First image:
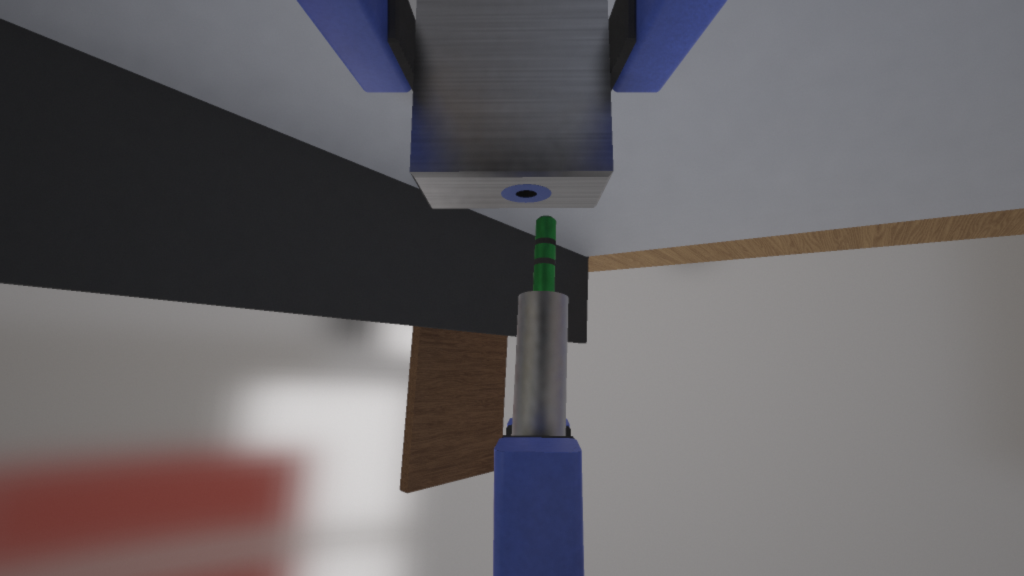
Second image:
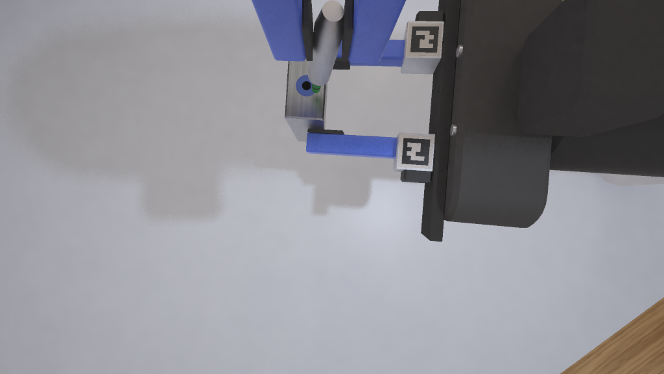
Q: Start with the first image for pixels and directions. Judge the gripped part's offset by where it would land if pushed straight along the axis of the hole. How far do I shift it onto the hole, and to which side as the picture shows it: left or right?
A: 3.5 mm to the left
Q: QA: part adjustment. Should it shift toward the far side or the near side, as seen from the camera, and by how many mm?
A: Far side, 4.3 mm
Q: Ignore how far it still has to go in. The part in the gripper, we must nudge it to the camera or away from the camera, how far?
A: Away from the camera, 4.3 mm.
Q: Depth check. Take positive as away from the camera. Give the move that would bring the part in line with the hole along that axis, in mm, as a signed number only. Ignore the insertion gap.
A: +4.3
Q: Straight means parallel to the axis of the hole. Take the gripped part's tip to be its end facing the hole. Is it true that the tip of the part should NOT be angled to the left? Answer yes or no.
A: no
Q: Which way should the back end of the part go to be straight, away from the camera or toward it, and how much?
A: Away from the camera, 7 degrees.
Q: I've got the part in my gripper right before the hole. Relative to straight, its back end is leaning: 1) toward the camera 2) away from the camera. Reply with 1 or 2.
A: 1
